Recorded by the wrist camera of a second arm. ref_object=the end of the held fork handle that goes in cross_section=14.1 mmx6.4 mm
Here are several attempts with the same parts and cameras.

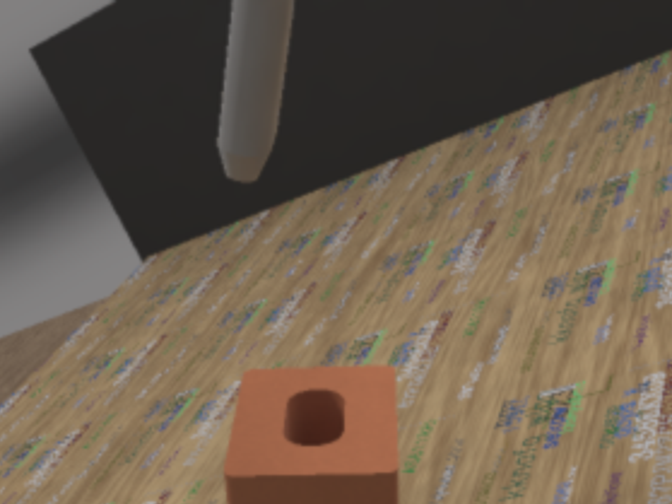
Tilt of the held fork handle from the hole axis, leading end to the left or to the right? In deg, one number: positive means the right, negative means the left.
-11.6
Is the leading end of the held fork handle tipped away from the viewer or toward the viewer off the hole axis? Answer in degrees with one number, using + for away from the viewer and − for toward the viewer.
+2.8
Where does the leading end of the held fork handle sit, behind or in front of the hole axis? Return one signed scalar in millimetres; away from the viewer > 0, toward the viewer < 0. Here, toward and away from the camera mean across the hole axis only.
+12
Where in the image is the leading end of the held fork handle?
[244, 169]

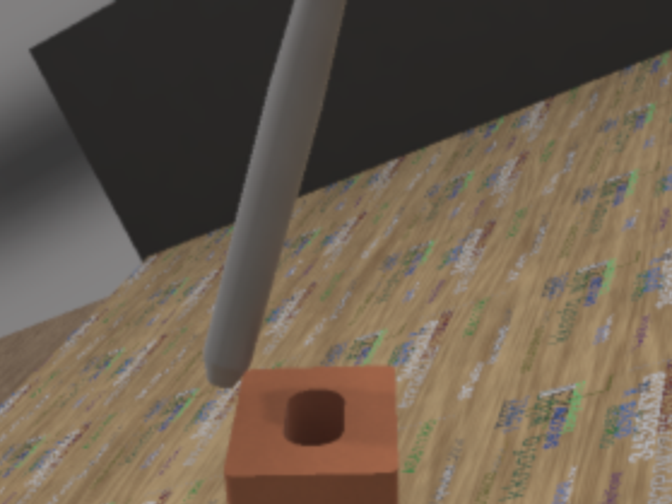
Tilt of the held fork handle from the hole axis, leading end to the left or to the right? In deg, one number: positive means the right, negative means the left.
-19.0
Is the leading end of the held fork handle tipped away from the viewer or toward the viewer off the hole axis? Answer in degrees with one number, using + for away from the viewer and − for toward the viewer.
-3.0
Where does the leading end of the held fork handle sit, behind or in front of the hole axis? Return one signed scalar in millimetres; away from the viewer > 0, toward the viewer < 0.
+7
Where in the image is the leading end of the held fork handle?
[222, 375]

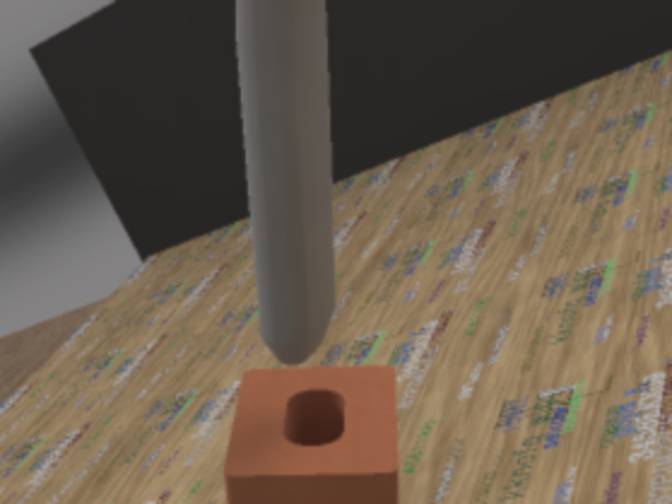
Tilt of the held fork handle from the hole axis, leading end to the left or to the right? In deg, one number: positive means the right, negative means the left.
0.0
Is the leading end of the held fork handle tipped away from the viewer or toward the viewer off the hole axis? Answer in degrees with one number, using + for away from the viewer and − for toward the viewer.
0.0
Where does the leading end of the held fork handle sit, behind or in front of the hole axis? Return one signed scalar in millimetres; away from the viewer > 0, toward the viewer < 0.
-3
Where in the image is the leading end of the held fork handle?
[300, 350]

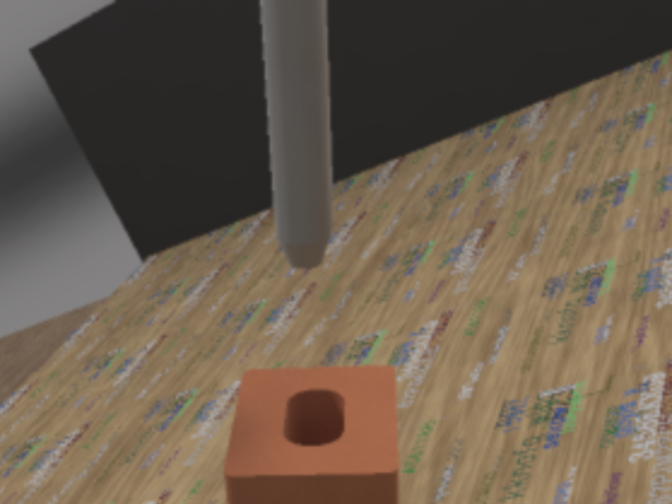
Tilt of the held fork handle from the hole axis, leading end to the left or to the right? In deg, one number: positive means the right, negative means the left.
0.0
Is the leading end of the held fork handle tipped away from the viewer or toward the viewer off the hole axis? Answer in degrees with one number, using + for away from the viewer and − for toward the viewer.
0.0
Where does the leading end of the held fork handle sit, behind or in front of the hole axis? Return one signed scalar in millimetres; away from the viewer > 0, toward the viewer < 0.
0
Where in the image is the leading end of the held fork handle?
[306, 256]

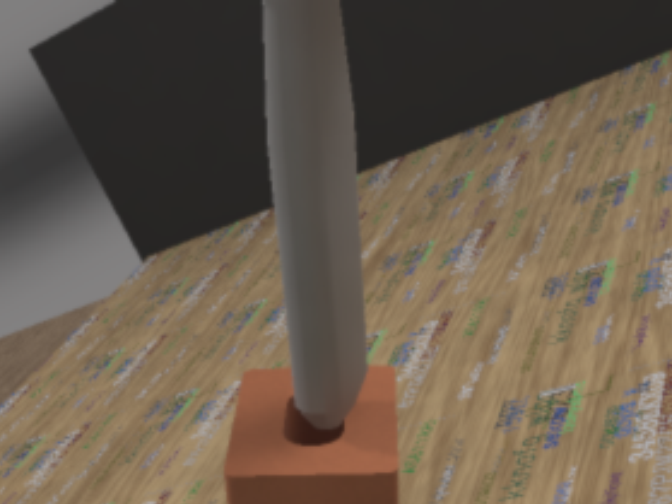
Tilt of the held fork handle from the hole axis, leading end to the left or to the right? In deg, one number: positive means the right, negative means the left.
+2.1
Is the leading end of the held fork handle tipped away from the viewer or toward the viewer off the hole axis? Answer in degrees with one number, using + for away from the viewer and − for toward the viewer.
+2.7
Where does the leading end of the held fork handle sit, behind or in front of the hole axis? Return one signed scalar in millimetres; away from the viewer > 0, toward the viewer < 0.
0
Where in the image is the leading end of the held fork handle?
[334, 412]

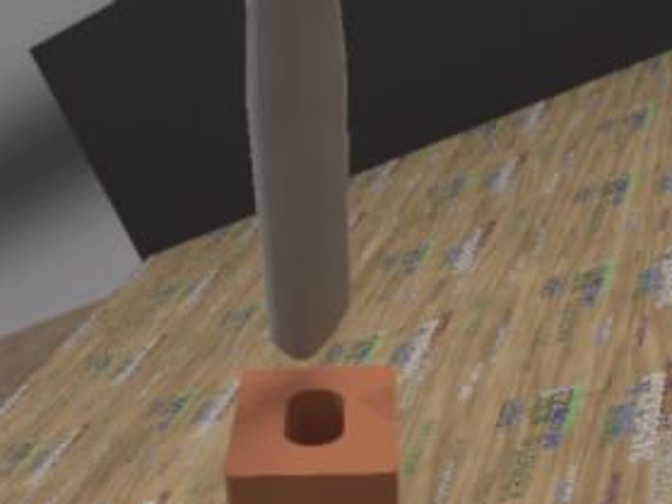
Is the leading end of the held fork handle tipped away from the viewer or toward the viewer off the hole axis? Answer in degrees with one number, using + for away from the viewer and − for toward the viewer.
+15.6
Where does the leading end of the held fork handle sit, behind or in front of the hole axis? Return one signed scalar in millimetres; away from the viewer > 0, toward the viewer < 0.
+10
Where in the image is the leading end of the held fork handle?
[311, 341]

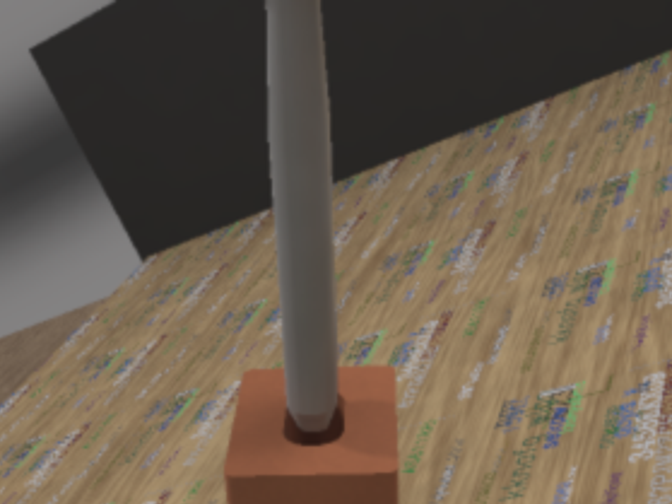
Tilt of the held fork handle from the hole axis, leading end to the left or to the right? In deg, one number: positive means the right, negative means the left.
+0.1
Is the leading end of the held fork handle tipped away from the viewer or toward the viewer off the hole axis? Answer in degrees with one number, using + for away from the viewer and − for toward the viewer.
-0.1
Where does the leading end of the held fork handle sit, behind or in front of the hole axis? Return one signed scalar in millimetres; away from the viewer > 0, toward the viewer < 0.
0
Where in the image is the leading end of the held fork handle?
[314, 416]

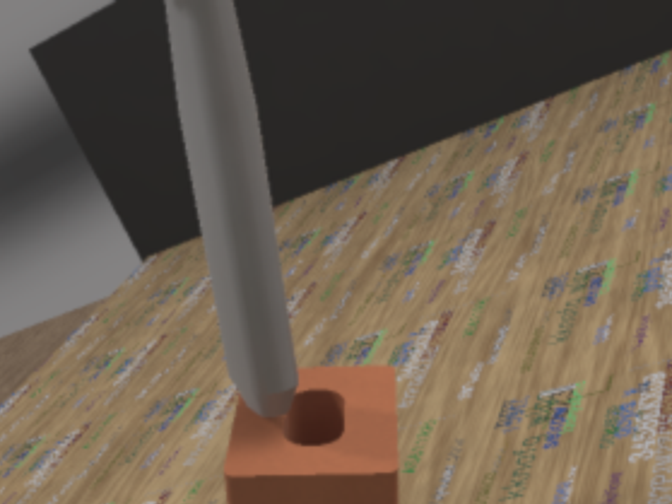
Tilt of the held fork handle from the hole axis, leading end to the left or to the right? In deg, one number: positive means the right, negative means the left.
+5.4
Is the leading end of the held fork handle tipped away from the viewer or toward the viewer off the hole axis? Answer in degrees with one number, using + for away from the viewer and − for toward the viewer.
-8.5
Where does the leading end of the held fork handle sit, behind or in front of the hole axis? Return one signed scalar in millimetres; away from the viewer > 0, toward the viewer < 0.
0
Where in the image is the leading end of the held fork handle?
[268, 407]
